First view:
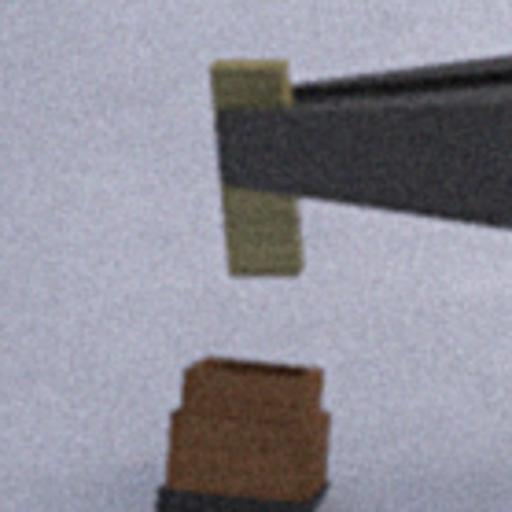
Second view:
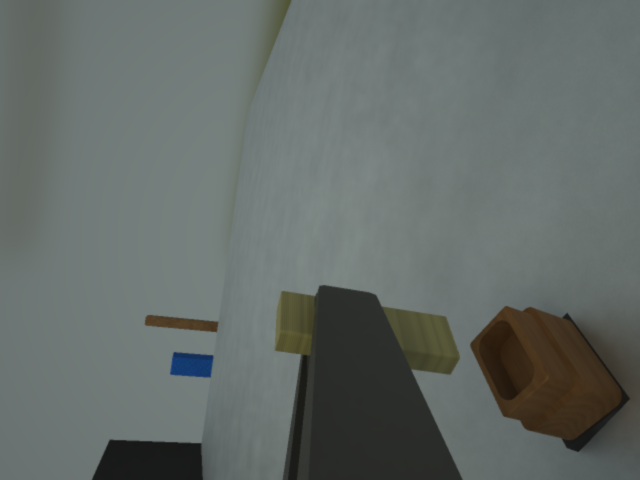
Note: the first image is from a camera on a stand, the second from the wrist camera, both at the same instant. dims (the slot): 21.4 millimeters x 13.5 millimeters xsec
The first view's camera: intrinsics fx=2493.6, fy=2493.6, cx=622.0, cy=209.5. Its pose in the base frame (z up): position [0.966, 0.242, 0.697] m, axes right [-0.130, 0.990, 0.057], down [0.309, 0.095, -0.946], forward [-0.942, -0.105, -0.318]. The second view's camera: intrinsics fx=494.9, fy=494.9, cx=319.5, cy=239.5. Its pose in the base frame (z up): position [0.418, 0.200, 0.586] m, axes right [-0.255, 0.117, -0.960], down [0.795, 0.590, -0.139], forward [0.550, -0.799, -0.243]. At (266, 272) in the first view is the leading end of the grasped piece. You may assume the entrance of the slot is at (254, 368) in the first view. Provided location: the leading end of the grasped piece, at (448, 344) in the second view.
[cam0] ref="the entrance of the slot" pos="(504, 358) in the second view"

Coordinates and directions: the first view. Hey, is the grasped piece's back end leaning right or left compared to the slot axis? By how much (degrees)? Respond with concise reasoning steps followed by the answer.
Leading end at (266, 272)
30 mm back along its center line: (254, 131)
If it were straight, that would be at (276, 125)
The difference has a component of 21.7 px left
At about 5.03 px/mm, that's 21.7 / 5.03 = 4.3 mm
Its back end leans asin(4.3 / 30) = 8° that way, so its leading end points right
Final answer: 8° left
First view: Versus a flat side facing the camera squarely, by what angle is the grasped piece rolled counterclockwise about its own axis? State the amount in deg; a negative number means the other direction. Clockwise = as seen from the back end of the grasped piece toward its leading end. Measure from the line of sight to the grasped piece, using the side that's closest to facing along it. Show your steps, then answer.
Across its leading end, its midline runs from (231, 271) to (302, 272)
Square to the camera, that would run from (230, 275) to (303, 268)
So it's rolled about 16° clockwise
Final answer: -16
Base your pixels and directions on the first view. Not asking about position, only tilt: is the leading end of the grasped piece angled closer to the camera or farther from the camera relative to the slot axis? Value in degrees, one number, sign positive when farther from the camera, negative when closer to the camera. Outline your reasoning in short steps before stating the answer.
If it were straight, the grasped piece would be seen about 82° from end-on
It's seen about 70° from end-on
Its back end leans 82 - 70 = 12° closer to the camera, so its leading end points farther from the camera
Final answer: 12
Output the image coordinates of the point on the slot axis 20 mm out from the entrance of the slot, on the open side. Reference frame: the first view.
(261, 271)
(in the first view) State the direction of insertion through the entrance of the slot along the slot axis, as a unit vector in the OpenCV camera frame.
[-0.08, 0.99, 0.11]
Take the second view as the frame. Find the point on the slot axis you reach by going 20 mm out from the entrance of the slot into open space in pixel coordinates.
(446, 341)
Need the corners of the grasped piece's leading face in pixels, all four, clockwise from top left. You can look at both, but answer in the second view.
(446, 314), (461, 357), (450, 376), (436, 333)
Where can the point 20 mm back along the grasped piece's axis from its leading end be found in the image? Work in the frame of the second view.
(373, 333)
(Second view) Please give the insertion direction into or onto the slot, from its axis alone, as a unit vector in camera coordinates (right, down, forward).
[0.88, 0.31, 0.36]
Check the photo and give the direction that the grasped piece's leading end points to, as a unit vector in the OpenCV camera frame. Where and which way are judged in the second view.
[0.97, 0.17, 0.16]
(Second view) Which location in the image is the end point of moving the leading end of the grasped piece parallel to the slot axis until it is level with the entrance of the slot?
(506, 361)
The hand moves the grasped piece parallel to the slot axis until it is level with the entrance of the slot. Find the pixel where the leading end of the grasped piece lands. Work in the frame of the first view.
(260, 368)
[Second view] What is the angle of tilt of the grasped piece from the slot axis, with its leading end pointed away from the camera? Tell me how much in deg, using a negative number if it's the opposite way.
-13
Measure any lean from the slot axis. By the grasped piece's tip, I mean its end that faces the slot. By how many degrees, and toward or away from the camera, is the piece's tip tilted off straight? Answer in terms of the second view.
13 degrees, toward the camera.
